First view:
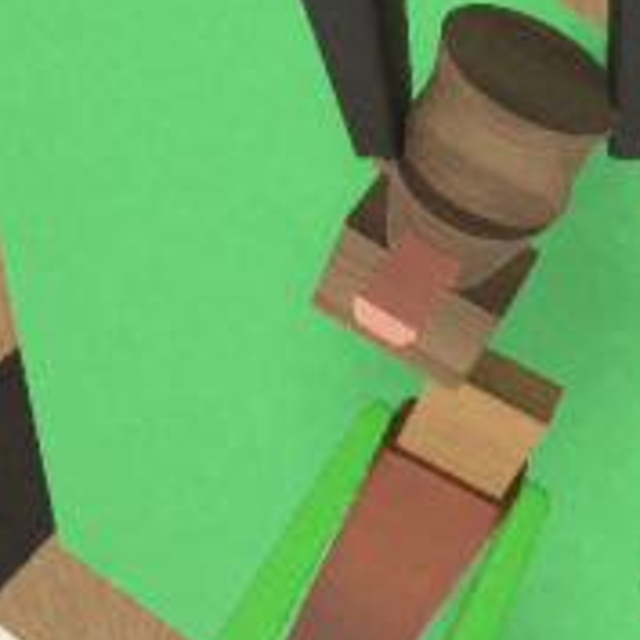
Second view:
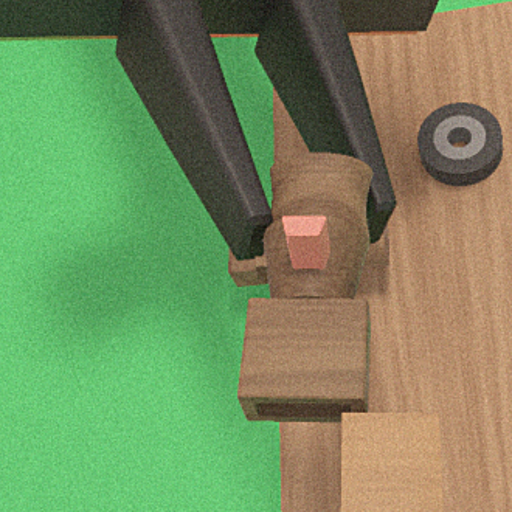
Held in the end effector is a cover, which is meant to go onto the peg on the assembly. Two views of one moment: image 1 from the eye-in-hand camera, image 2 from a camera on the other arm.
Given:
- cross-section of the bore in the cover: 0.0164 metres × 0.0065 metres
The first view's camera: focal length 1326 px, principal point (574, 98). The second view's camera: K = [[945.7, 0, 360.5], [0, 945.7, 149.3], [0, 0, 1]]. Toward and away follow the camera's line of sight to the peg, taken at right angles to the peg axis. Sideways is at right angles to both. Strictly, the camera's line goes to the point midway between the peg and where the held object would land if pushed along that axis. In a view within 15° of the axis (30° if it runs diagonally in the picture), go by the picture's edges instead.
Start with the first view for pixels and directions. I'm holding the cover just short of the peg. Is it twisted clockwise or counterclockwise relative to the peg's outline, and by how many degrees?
Clockwise, 3 degrees.

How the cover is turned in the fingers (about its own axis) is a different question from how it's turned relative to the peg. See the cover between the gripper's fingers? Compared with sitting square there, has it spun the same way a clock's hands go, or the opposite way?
It has spun the same way as a clock's hands, by 23°.

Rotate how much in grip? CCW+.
+23°

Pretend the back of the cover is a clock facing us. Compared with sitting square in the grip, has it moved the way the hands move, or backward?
It has moved the way the hands move, 23°.

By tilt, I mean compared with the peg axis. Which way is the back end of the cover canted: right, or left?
It's canted right.

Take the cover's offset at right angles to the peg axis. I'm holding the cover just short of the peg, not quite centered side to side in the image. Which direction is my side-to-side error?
Leftward.

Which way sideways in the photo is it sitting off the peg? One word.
left

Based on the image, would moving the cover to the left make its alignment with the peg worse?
Yes
